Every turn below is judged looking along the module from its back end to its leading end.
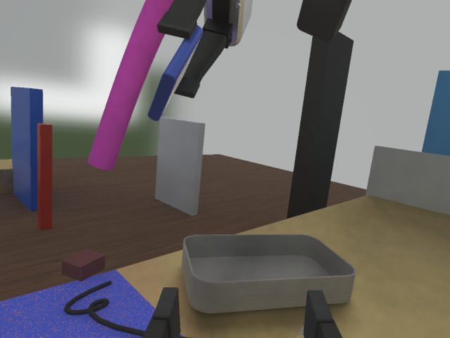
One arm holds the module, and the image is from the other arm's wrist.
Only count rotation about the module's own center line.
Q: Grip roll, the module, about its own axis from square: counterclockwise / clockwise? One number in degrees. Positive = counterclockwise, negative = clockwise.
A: 22
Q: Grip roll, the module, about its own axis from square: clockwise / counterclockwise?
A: Counterclockwise
